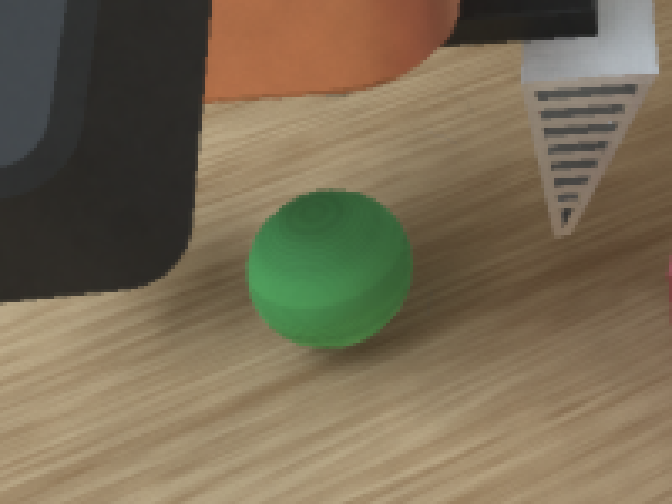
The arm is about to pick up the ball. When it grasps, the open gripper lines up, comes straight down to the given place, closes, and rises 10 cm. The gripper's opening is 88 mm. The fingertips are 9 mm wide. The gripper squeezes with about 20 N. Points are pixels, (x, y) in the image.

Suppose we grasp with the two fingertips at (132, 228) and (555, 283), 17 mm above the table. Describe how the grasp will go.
It's held firmly, and lifts cleanly.
